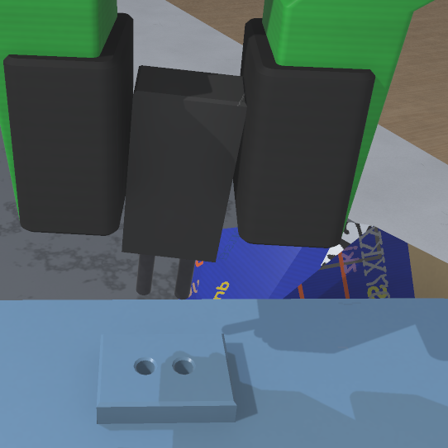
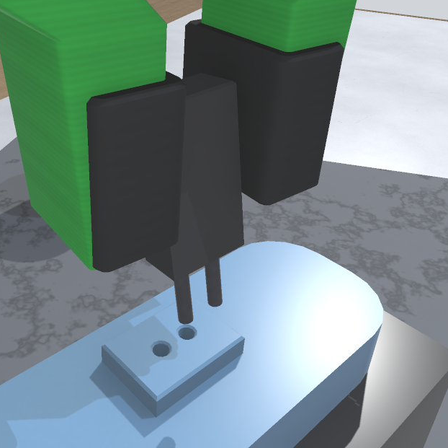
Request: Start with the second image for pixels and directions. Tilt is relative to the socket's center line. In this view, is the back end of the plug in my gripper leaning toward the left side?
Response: Yes
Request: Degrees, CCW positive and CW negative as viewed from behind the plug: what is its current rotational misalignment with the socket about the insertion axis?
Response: -6°
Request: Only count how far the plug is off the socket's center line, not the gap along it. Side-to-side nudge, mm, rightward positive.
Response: -3.5 mm
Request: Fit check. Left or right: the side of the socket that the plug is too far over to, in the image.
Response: Right
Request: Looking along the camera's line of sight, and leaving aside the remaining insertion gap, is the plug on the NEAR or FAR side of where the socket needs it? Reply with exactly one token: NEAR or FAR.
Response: NEAR
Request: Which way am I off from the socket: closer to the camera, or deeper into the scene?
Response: Closer to the camera.
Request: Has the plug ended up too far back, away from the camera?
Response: No
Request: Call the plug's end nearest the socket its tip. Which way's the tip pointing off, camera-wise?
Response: Toward the camera.
